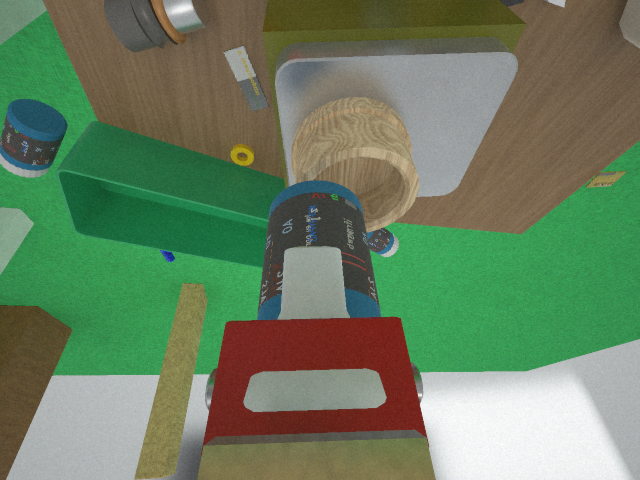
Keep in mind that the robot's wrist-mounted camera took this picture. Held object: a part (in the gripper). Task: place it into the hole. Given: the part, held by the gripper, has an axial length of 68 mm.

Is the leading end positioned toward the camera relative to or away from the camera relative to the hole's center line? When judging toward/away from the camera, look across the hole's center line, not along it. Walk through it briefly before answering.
Leading end at [316, 213], hole at [356, 198]
Gap along the axis ≈ 20.5 mm
Pushed straight in, it lands at [314, 178]
Its miss has a component of 25.4 px toward the camera
Scale that way ≈ 1.53 px/mm
Offset = 25.4 / 1.53 = 16.6 mm
Answer: toward
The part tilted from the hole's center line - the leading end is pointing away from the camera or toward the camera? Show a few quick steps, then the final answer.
If it were straight, the part would be seen about 50° from end-on
It's seen about 45° from end-on
Its rear end leans 50 - 45 = 5° toward the camera, so its leading end points away from the camera
Answer: away
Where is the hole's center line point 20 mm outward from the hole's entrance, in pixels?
[361, 231]
